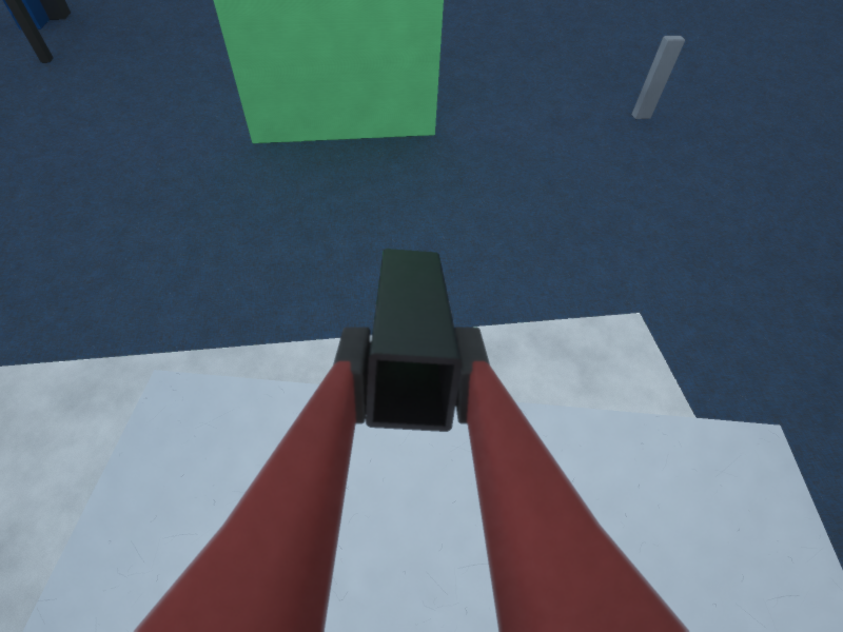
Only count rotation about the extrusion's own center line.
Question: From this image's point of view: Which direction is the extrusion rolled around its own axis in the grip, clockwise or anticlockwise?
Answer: clockwise
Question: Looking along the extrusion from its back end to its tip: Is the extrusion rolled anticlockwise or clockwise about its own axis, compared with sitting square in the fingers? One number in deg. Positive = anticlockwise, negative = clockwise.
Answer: -5
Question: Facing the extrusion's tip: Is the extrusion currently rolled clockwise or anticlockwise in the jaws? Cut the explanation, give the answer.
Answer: anticlockwise
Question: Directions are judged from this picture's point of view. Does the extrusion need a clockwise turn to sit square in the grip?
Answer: no
